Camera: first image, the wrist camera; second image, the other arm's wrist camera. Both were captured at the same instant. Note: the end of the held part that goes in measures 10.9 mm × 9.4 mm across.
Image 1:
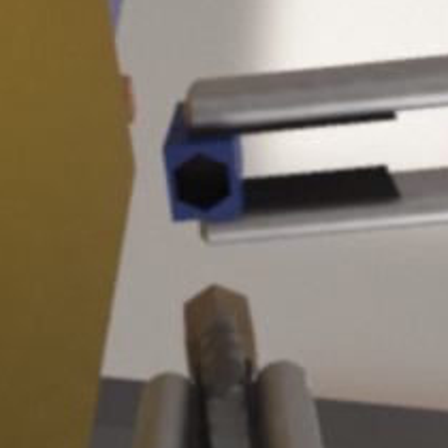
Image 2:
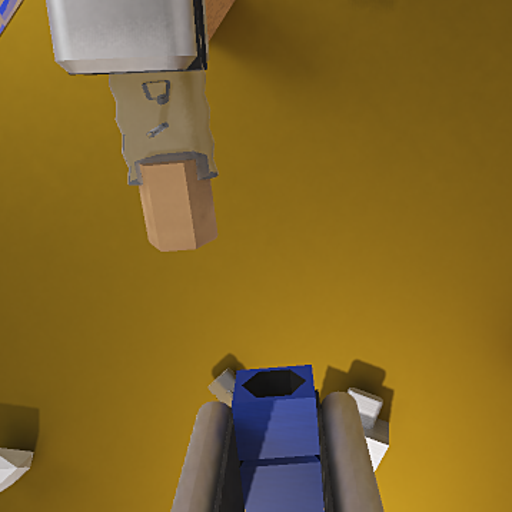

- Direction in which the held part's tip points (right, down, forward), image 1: [-0.07, -0.36, 0.93]

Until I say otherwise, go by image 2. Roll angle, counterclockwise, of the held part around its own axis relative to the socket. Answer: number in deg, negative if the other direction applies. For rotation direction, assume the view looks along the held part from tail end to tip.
-1

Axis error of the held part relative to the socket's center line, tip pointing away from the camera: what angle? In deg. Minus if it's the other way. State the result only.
5

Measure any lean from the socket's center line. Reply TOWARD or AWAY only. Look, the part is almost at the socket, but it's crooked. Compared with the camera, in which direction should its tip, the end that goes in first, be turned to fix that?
TOWARD
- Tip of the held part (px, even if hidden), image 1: (216, 314)
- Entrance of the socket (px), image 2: (273, 382)
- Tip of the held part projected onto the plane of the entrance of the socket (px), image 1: (222, 243)

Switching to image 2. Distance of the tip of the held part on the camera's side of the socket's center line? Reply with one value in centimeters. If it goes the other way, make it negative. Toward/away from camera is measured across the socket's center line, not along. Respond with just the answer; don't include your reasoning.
0.08

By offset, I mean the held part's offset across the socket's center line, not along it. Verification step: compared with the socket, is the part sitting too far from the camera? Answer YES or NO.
NO
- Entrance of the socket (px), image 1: (202, 182)
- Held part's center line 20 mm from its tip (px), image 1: (225, 388)
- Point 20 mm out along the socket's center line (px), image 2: (262, 271)
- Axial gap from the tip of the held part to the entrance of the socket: 2.66 cm
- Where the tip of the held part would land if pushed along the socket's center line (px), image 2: (205, 394)
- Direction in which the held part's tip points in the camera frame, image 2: [0.09, 0.92, 0.39]
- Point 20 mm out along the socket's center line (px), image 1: (195, 227)
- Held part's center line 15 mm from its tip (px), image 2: (168, 143)
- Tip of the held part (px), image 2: (183, 240)
